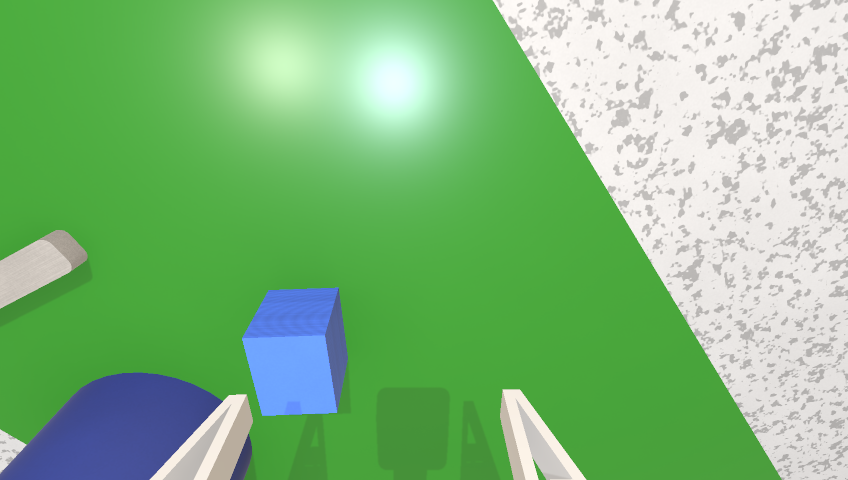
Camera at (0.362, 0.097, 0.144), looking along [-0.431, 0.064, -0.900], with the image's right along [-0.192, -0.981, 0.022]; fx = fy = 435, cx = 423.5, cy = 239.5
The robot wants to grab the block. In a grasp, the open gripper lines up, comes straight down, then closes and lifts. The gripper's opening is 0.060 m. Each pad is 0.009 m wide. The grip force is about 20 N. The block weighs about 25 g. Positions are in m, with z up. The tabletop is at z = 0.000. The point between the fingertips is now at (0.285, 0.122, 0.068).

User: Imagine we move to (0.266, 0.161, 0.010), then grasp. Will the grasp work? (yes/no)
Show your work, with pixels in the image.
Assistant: Open fingertips: (222, 340) and (380, 337)
Their height above the table: 0.010 m
Way in: clear.
The fingers overlap it by 0.020 m from their tips.
Width at the pads: 0.026 m
Once gripped, the pads press on it head-on.
Weight: about 25 g
Center of mass: (301, 349), 0.001 m horizontally from the middle of where it's gripped
The pads can hold that.
Answer: yes
